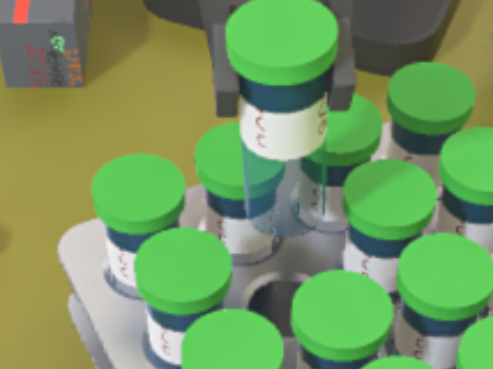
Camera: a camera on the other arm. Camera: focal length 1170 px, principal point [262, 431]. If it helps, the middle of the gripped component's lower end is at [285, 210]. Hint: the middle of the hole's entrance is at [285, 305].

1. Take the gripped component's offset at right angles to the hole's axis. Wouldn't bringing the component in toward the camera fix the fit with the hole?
Yes
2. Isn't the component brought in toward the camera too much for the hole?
No
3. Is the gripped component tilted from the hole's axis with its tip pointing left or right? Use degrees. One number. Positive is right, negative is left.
2
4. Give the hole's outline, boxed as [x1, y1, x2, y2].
[247, 276, 324, 335]
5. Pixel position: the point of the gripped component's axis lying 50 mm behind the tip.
[282, 60]
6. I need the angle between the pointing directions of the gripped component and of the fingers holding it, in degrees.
67 degrees
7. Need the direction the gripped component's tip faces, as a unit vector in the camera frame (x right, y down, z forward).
[0.03, 0.55, 0.83]
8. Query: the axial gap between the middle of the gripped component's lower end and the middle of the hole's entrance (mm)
33 mm
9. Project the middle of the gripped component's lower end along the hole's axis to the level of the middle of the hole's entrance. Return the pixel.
[282, 289]
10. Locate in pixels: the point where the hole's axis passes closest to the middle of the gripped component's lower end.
[289, 227]
